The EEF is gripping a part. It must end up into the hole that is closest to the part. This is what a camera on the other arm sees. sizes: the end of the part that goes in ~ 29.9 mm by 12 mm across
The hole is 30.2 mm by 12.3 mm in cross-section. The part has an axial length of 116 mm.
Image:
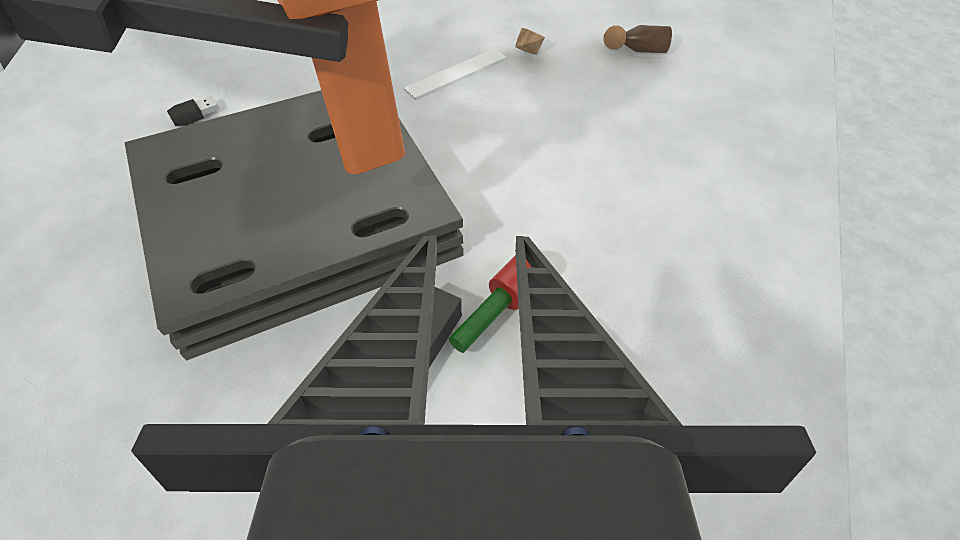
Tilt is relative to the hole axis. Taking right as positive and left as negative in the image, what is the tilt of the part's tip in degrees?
2.9°
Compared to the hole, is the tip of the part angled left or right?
Right.
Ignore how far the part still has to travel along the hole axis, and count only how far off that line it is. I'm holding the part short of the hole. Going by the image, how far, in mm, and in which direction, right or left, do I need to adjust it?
3.2 mm, left
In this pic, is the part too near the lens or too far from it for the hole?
Too far
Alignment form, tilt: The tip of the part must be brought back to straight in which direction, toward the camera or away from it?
The tip must be brought back 4.7° away from the camera.
